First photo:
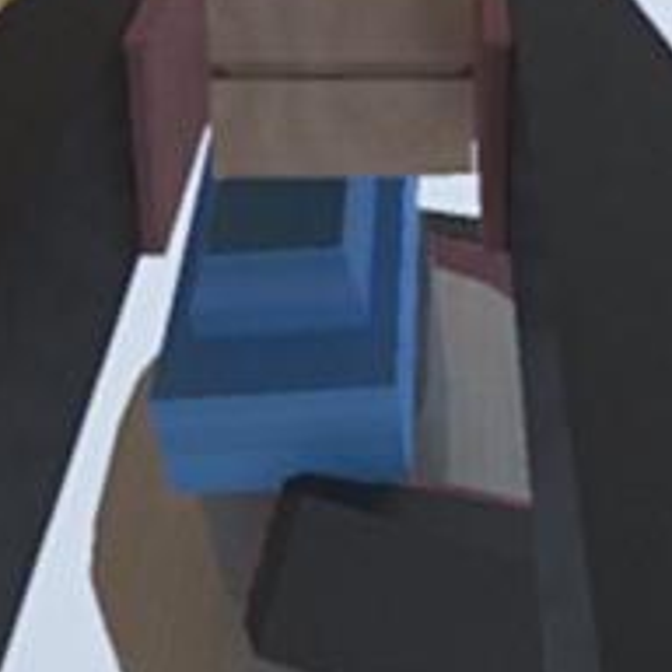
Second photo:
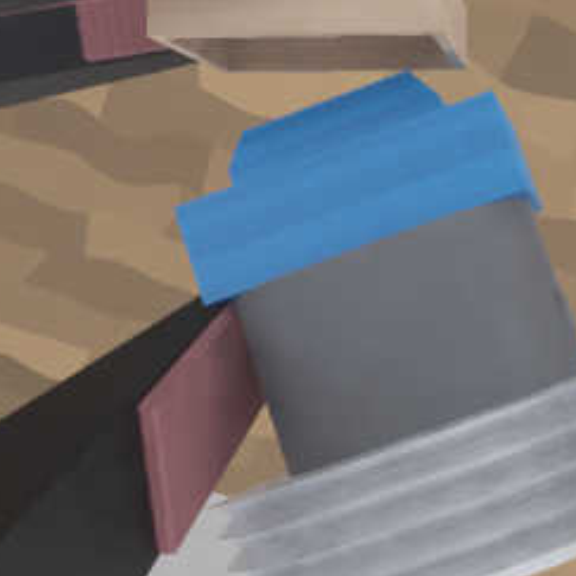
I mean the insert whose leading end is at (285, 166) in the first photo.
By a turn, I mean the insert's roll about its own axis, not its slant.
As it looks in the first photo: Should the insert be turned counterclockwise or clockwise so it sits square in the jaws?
Counterclockwise
